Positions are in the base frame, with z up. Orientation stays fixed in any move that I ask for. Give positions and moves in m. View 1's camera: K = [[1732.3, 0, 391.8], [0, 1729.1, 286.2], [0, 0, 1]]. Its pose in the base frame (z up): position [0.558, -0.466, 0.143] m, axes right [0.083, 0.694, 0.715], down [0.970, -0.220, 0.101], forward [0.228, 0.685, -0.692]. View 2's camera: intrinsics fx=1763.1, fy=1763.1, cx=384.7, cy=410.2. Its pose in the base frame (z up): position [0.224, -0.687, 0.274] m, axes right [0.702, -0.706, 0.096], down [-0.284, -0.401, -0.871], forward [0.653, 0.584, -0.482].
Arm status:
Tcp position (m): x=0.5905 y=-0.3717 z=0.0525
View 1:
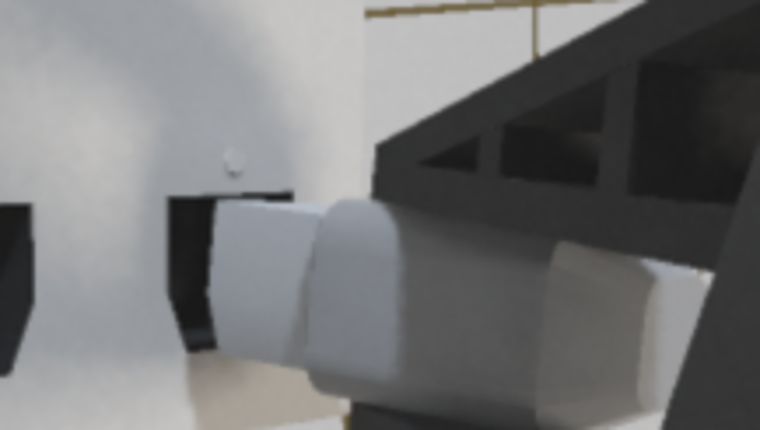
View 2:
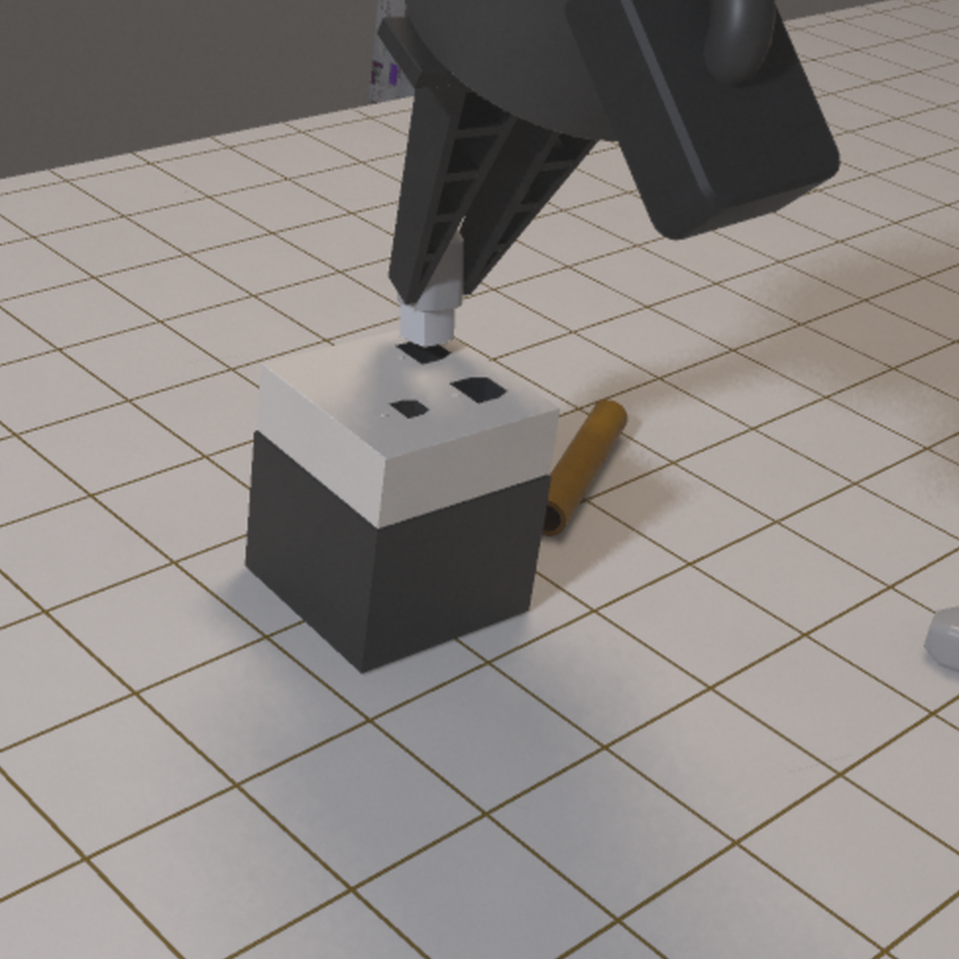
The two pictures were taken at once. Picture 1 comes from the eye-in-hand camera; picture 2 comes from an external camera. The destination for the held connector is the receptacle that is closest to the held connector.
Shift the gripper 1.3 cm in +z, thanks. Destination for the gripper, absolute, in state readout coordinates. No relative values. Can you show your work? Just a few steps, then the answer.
Now at x=0.5905 y=-0.3717 z=0.0525
Move by x=0.0000 y=0.0000 z=0.0130
x: 0.5905 + 0.0000 = 0.5905
y: -0.3717 + 0.0000 = -0.3717
z: 0.0525 + 0.0130 = 0.0655
So: x=0.5905 y=-0.3717 z=0.0655

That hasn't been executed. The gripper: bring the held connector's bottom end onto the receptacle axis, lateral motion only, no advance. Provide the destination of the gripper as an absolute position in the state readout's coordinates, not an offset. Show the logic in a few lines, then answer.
Now at x=0.5905 y=-0.3717 z=0.0525
Move by x=0.0002 y=0.0009 z=0.0000
x: 0.5905 + 0.0002 = 0.5907
y: -0.3717 + 0.0009 = -0.3708
z: 0.0525 + 0.0000 = 0.0525
So: x=0.5907 y=-0.3708 z=0.0525
